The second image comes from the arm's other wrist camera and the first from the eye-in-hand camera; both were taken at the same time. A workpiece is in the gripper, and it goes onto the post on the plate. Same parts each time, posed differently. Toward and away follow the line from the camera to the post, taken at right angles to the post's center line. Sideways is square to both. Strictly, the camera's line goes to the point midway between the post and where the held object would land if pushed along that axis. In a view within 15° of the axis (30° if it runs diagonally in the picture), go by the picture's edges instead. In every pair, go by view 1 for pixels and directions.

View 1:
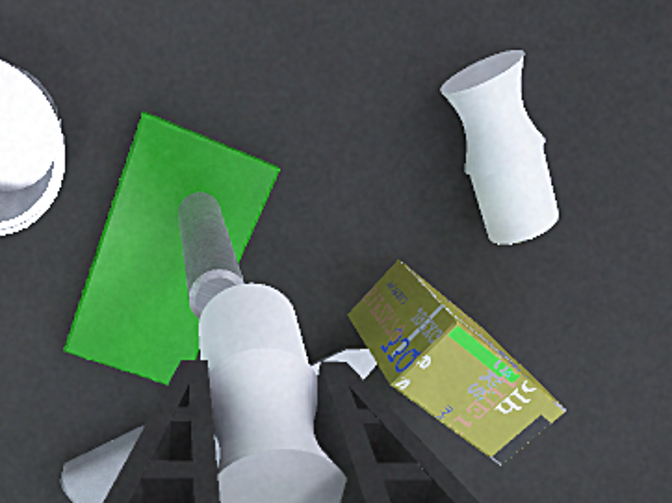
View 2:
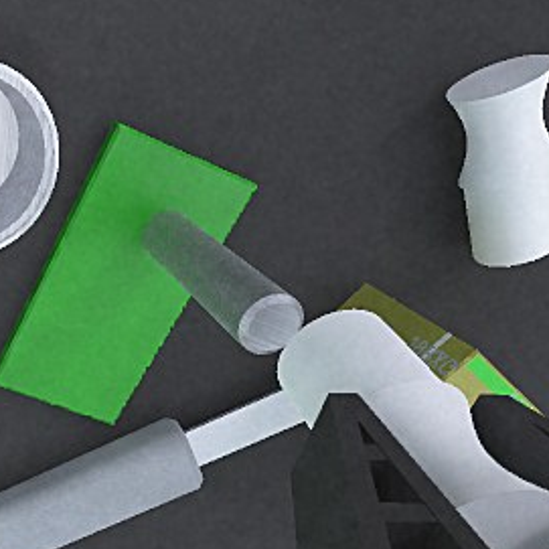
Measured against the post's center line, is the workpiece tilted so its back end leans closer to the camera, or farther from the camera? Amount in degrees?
farther, 8°

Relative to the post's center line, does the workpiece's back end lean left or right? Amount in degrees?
left, 3°

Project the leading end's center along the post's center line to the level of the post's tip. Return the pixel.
(239, 299)

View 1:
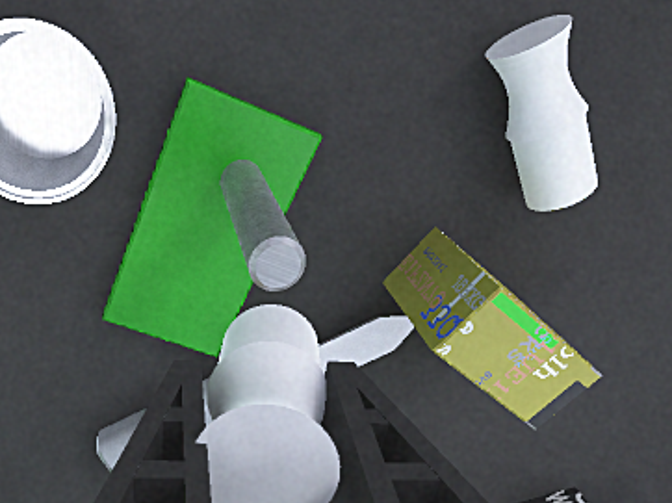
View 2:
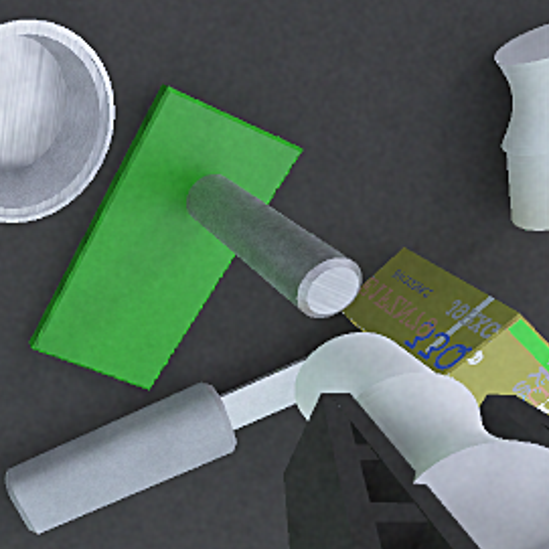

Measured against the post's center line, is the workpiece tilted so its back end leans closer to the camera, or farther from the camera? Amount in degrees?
closer, 10°

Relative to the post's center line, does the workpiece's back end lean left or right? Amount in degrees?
left, 7°

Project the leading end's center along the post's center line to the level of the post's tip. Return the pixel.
(255, 306)

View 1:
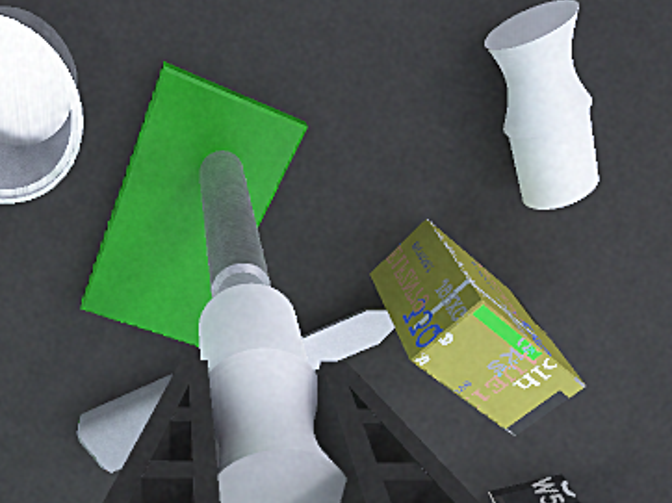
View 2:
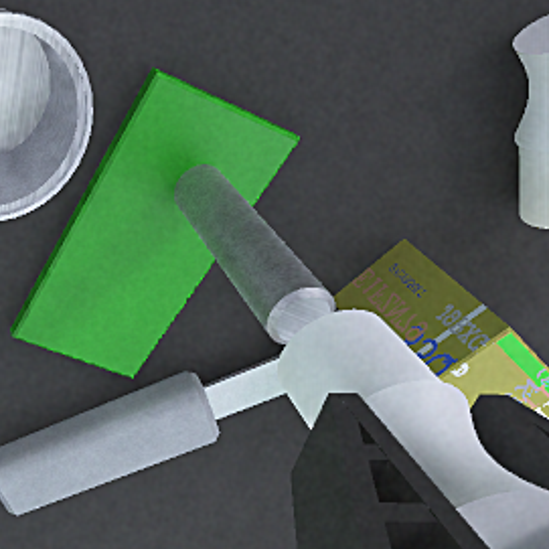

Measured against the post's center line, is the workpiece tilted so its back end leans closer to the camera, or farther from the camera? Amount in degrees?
0°

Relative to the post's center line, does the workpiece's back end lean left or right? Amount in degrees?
0°

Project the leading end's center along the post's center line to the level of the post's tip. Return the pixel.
(241, 293)

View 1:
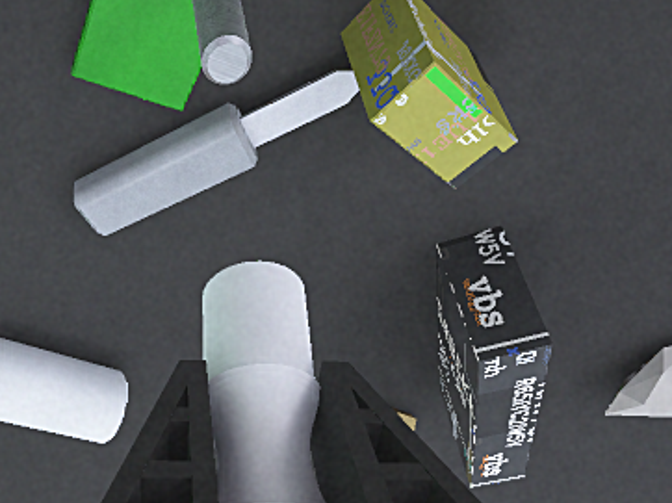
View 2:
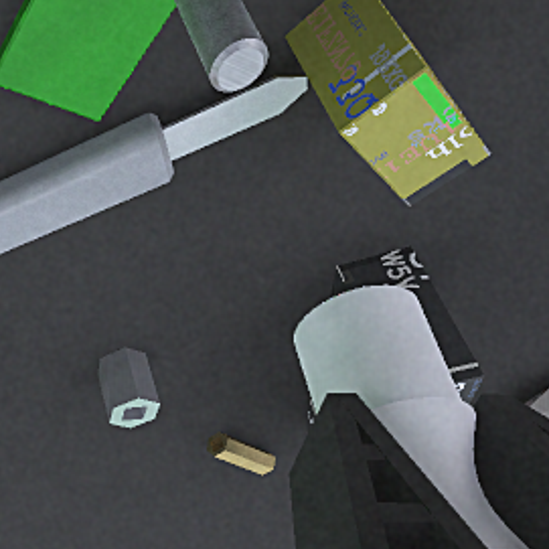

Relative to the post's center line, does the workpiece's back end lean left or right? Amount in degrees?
left, 4°

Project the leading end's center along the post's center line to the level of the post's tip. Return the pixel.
(214, 56)
